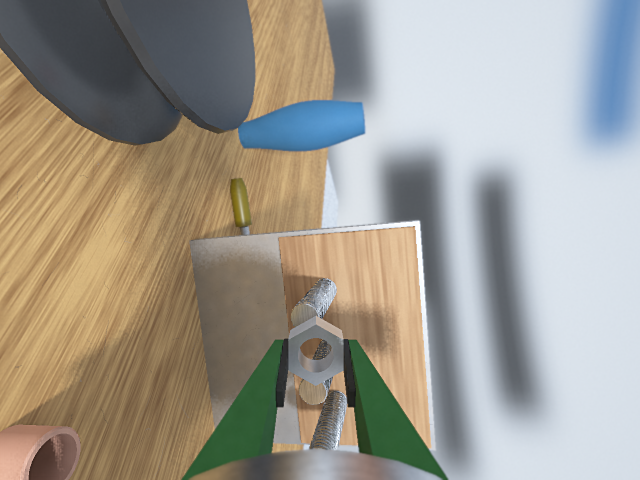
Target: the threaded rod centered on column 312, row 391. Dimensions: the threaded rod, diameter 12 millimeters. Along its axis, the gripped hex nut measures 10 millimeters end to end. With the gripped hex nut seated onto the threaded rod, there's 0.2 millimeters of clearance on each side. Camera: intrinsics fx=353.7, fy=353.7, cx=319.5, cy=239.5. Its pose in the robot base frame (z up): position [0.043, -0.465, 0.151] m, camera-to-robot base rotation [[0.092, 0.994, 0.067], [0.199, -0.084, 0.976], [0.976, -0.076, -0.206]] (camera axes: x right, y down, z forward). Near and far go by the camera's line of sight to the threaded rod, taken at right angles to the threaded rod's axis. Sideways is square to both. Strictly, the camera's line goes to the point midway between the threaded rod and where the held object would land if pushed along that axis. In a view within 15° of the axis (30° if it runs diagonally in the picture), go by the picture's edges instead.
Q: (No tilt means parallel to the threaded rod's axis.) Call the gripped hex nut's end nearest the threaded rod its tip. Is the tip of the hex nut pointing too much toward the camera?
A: No
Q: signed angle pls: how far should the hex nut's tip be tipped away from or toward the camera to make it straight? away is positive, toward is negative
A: -6.1°
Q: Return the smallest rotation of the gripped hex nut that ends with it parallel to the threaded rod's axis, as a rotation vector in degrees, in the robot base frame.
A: [12, 0, 0]
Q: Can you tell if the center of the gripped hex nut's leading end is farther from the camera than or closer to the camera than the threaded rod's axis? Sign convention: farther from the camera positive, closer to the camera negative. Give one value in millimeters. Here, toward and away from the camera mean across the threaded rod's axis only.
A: -20.2
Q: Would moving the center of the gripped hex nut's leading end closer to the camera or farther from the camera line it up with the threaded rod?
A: farther
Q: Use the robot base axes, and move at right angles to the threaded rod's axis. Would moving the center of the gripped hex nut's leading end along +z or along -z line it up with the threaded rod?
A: -z
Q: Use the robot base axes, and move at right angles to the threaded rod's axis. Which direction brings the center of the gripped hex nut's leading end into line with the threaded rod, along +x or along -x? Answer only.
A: +x
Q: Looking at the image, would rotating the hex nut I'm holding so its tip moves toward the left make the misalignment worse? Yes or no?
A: Yes
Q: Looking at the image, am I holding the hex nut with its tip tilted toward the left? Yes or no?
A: Yes
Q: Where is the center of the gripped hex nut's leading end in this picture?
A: (315, 344)
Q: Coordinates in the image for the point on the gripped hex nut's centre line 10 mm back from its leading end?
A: (315, 355)
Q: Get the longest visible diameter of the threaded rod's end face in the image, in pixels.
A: 30 px
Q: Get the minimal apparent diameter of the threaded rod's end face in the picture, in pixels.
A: 26 px
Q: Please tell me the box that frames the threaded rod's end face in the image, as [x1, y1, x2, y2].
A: [298, 377, 326, 405]
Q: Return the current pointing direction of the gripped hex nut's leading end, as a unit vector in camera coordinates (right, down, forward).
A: [-0.01, -0.09, 1.00]
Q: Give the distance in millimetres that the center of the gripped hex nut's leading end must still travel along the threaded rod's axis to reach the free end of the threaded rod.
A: 3.2 mm
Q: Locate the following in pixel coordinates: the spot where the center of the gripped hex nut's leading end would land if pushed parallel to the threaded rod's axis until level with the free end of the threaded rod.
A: (317, 340)
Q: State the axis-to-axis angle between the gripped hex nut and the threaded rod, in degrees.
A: 12.0°
